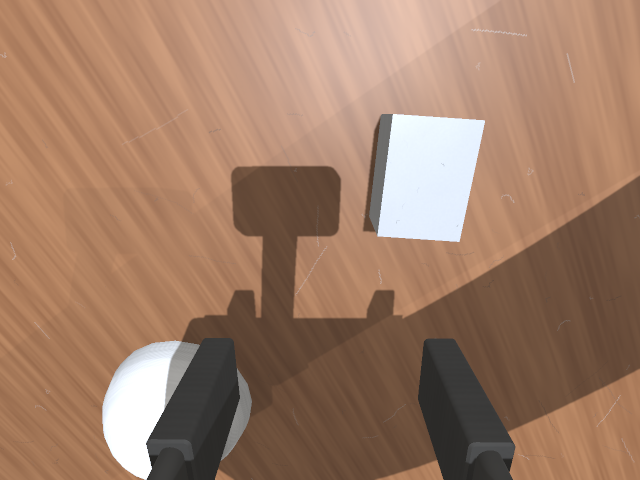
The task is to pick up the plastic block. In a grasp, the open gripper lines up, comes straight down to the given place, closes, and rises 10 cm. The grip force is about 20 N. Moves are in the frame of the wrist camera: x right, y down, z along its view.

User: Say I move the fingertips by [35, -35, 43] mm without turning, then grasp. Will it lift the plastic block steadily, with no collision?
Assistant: No

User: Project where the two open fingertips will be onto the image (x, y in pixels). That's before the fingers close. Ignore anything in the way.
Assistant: [344, 250] and [474, 249]
